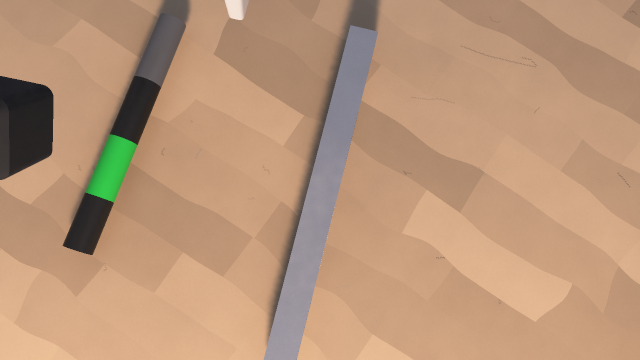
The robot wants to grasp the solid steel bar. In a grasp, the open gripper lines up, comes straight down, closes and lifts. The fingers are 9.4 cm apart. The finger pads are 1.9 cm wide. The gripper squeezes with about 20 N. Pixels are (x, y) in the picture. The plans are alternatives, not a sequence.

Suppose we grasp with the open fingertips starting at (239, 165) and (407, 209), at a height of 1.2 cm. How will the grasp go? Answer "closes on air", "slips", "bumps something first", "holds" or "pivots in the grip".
holds

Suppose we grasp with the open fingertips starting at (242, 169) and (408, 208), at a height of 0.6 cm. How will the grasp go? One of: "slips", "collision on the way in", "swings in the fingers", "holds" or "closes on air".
holds

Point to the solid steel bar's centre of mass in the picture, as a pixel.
(323, 191)

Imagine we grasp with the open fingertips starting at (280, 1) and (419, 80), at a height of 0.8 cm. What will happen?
It swings in the fingers, since they grip too far from its center of mass.

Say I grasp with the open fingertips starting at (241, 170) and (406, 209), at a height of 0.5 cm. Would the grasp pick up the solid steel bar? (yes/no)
yes

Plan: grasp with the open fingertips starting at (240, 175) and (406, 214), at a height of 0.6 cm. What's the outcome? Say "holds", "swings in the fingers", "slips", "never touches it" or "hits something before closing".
holds
